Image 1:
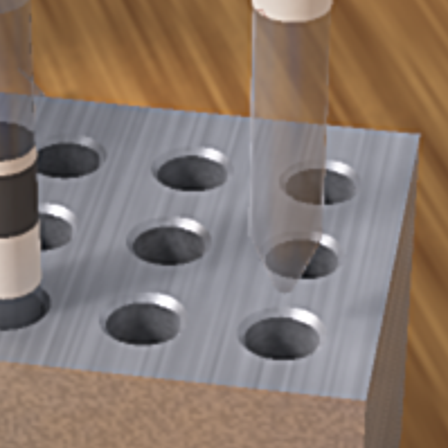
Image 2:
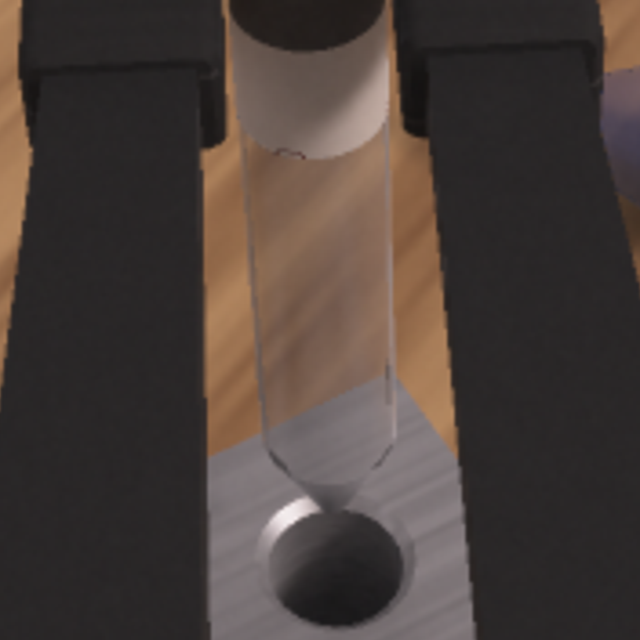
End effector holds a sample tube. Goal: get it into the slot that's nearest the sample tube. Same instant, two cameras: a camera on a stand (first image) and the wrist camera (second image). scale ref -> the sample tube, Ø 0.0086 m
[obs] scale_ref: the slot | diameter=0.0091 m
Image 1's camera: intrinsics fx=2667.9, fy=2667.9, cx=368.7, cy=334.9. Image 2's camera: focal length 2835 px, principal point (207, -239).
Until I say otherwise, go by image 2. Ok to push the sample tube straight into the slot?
Yes. It's lined up and straight, so slide it straight in.

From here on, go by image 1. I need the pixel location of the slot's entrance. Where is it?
(282, 333)

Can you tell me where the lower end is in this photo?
(284, 287)

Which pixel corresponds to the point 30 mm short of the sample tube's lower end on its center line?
(290, 68)

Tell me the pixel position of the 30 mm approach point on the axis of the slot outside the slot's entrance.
(288, 119)

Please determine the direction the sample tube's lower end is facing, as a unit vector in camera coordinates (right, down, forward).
[-0.04, 0.80, 0.59]

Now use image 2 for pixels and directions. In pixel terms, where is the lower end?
(332, 499)

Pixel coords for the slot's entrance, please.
(335, 559)

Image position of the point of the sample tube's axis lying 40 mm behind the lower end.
(311, 82)

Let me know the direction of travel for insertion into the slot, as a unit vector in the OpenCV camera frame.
[0.06, 0.76, 0.65]

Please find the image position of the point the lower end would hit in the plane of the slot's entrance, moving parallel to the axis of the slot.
(335, 558)

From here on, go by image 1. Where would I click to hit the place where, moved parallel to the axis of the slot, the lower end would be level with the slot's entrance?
(283, 333)
